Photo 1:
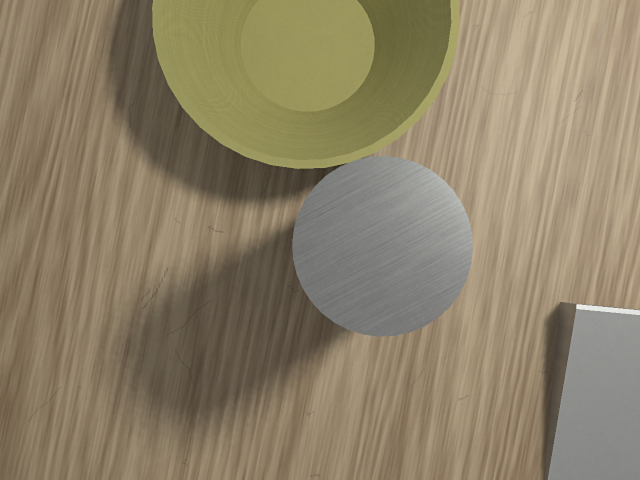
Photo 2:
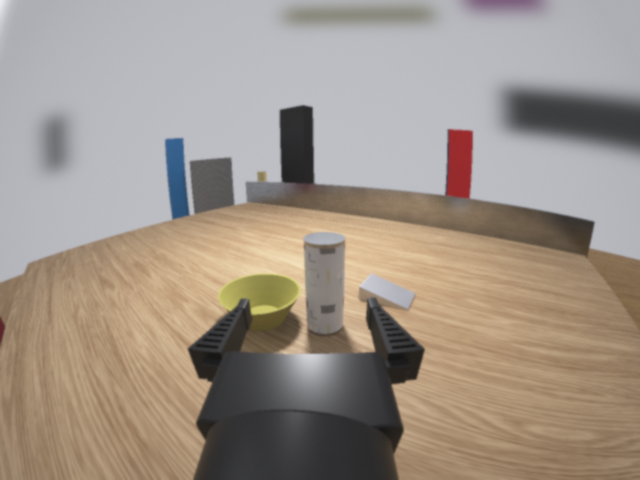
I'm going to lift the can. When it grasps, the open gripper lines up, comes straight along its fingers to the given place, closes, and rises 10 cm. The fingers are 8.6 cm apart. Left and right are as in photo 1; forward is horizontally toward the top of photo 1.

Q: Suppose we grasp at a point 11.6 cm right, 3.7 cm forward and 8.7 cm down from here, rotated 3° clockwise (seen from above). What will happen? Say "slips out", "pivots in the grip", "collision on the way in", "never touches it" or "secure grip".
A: never touches it
